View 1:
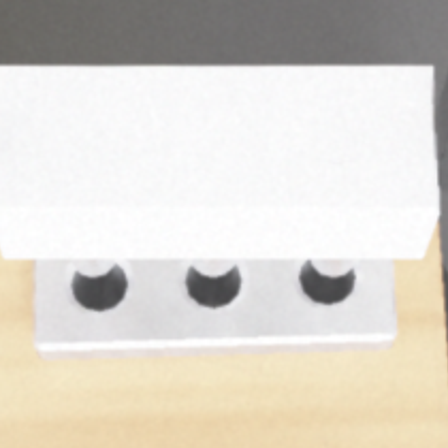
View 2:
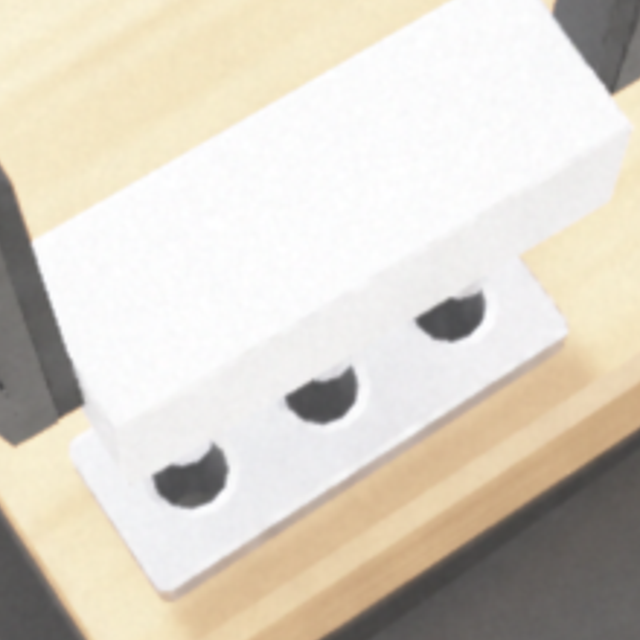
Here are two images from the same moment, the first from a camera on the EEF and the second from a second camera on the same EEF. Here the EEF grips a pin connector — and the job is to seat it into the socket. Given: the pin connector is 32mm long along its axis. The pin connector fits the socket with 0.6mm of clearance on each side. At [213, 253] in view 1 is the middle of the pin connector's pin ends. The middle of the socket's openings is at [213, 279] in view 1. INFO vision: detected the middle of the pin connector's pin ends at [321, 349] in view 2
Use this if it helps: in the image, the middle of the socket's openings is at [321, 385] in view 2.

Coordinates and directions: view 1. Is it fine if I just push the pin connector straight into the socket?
Yes. It's lined up and straight, so guide it straight in.
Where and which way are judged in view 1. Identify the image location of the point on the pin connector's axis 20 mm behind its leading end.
[213, 186]
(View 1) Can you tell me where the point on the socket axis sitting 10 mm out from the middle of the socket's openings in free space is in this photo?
[213, 250]
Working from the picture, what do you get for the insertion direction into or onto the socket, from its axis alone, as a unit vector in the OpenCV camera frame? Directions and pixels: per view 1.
[0.00, 0.30, 0.95]
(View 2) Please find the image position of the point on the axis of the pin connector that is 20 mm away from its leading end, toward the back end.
[321, 258]
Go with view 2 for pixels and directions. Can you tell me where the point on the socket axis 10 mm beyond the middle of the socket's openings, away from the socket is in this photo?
[321, 346]
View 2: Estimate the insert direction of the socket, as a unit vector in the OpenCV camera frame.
[0.00, 0.30, 0.95]
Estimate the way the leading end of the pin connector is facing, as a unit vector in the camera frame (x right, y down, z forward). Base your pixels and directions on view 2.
[0.00, 0.30, 0.95]
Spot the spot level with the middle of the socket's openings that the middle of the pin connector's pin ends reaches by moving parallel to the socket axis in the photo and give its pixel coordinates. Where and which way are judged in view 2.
[320, 384]
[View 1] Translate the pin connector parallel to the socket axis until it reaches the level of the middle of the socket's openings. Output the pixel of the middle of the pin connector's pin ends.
[213, 279]
